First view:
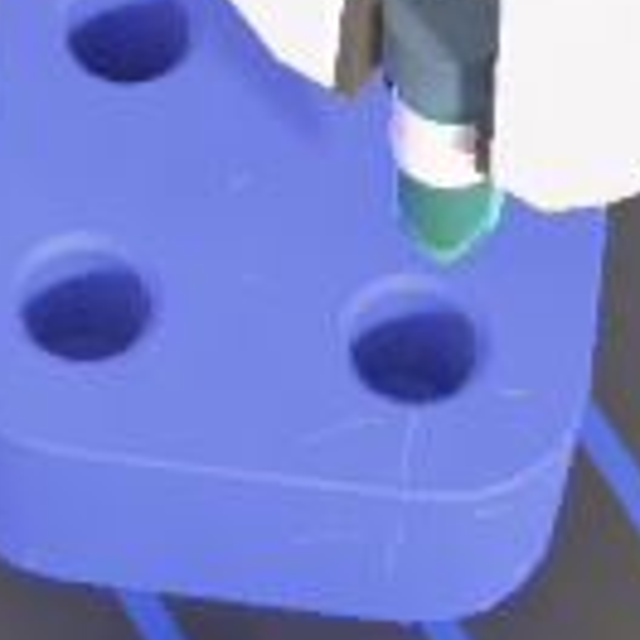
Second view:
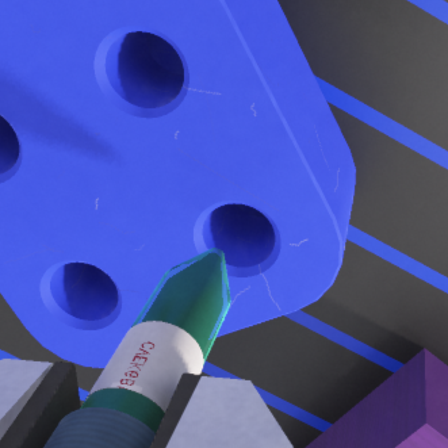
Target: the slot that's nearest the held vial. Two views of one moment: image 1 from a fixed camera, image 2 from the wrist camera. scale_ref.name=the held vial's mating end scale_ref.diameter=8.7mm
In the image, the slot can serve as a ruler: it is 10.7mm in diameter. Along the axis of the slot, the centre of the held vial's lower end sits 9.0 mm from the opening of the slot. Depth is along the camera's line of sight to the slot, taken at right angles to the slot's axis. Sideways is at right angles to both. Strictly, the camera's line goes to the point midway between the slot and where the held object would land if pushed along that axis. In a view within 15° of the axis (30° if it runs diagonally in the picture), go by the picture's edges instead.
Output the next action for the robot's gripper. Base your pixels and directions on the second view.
Tilt the held vial's back end 3.5 deg toward the camera, pivoting on its tip. Move the held vial 1.7 mm right and 3.0 mm away from the camera. Then guide it straight in.
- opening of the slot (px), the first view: (414, 339)
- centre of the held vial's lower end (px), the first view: (442, 251)
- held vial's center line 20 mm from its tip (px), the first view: (449, 119)
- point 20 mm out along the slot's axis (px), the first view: (436, 212)
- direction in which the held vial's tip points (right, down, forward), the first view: [0.03, 0.38, 0.92]
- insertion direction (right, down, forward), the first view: [-0.04, 0.39, 0.92]
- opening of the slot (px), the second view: (237, 239)
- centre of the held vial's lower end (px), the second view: (216, 254)
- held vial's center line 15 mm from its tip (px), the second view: (172, 337)
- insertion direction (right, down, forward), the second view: [0.08, -0.35, 0.93]
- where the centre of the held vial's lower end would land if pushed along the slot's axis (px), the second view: (233, 218)
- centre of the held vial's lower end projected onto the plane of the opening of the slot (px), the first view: (432, 307)
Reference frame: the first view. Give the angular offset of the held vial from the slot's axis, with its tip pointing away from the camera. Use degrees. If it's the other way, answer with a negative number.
+1.5
